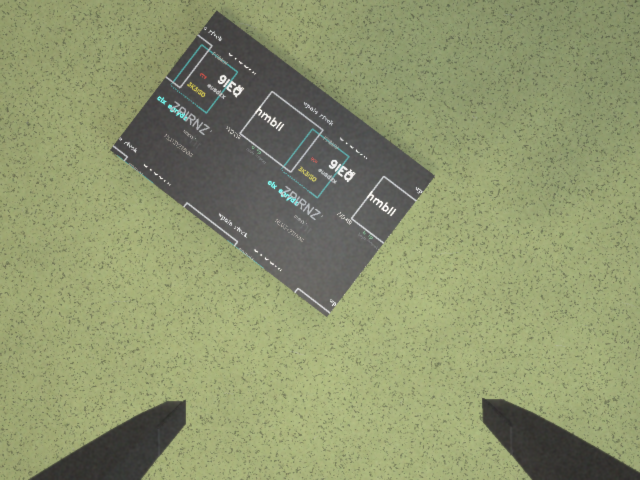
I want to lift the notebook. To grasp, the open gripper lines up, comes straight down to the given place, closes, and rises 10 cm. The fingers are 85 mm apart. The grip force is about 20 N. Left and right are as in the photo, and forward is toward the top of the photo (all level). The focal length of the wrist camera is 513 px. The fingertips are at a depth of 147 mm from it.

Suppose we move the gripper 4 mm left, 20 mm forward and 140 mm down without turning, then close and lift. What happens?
It slips out as the fingers close.

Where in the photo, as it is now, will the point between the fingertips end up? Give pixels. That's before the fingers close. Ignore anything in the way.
(325, 294)

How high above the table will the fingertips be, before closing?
5 mm
